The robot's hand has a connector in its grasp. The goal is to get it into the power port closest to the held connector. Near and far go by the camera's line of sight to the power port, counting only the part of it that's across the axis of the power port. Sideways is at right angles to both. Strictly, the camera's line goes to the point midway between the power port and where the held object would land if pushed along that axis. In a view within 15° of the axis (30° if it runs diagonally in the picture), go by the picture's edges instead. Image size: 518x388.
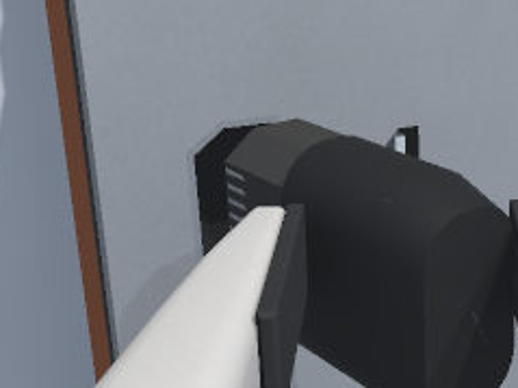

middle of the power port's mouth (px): (238, 202)
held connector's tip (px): (265, 209)
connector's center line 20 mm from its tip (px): (374, 264)
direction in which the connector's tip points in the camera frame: [-0.63, -0.21, 0.74]
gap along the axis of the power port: 17.3 mm
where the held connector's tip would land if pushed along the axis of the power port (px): (236, 163)
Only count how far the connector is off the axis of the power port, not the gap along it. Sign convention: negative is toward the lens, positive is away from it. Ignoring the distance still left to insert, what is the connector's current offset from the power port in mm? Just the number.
-4.7
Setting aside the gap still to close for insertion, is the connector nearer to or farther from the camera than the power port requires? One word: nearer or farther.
nearer
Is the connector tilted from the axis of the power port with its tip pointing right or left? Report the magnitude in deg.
left, 18.0°
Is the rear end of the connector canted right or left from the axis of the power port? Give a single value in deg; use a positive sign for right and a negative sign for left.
18.0
